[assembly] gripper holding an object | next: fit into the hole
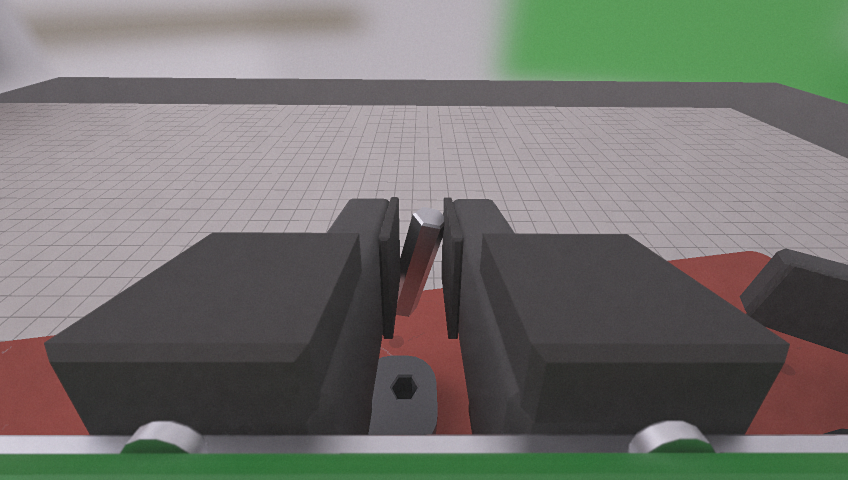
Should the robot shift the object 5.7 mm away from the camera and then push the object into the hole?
Not yet. That move goes the wrong way. Swing the object's upper end 14 degrees left, pivoting on its tip. Move the object 5.7 mm toward the camera. Then push it straight in.
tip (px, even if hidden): [401, 306]
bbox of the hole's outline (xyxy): [392, 376, 417, 398]
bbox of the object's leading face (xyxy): [389, 297, 413, 316]
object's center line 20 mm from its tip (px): [416, 261]
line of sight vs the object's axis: 41 degrees
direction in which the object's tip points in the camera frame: [-0.25, 0.76, 0.60]
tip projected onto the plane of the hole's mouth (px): [405, 372]
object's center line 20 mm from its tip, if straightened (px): [399, 259]
